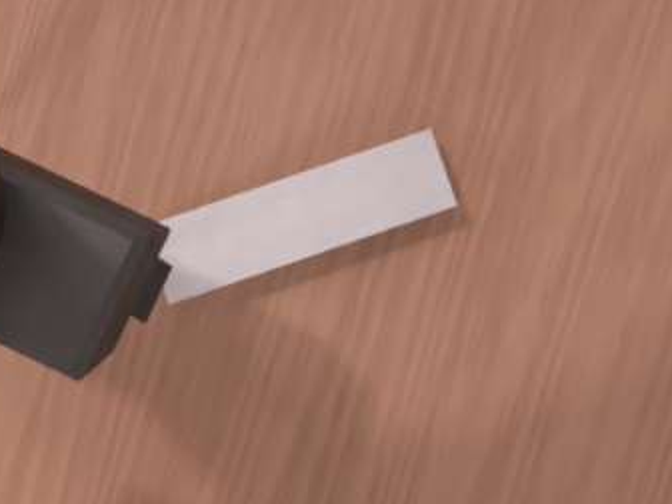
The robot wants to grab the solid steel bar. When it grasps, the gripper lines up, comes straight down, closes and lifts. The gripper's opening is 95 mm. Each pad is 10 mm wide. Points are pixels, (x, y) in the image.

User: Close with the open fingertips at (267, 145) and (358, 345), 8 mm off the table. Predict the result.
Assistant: It's held firmly, and lifts cleanly.
